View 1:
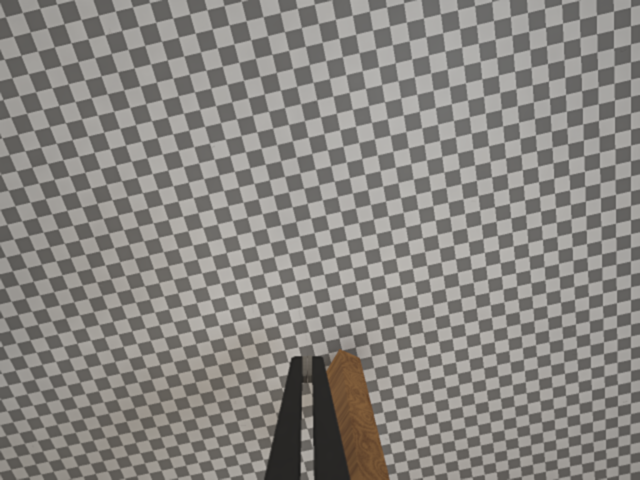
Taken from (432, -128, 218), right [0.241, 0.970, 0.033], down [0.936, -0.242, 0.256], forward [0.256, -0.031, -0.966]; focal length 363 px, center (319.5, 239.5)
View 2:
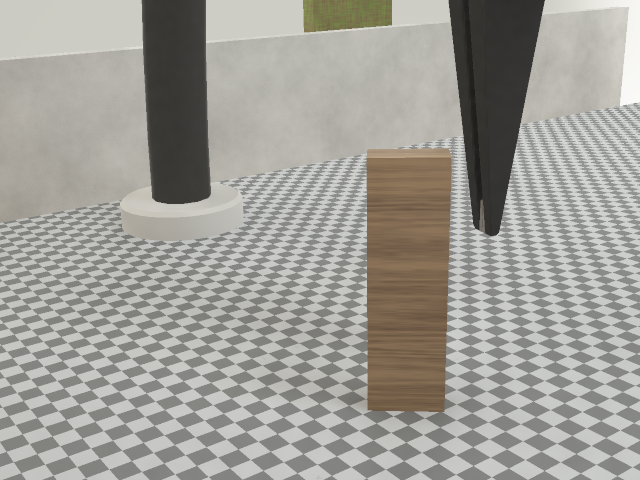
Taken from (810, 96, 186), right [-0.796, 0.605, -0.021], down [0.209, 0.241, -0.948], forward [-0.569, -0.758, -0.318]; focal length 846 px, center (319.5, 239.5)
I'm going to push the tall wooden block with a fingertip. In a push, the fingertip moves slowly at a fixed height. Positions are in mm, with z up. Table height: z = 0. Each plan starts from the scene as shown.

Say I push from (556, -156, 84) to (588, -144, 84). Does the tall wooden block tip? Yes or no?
Yes

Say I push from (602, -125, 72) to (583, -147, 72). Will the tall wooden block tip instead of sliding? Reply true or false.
true
